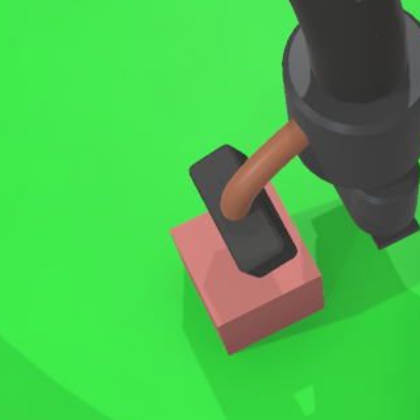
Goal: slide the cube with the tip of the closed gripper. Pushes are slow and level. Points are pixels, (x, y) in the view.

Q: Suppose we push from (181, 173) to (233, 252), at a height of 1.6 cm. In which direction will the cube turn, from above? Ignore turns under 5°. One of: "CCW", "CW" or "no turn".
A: no turn
